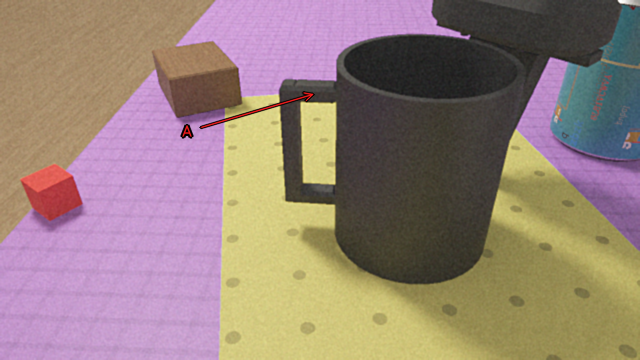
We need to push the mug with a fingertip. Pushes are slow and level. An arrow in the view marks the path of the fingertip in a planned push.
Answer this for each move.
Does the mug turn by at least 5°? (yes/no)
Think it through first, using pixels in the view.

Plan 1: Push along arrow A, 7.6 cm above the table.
Center of mass: (404, 167)
Path: (201, 127) to (312, 94)
Looking along the push, its line passes 4.5 cm left of the center of mass.
Pushing on the left turns it clockwise.
Answer: yes
